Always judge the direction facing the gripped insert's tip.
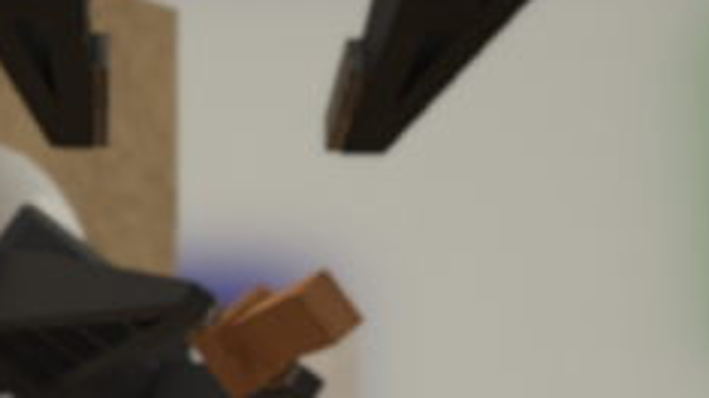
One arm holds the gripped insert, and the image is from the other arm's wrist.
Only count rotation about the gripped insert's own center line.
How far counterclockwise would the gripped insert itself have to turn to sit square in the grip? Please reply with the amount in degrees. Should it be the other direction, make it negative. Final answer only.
+16
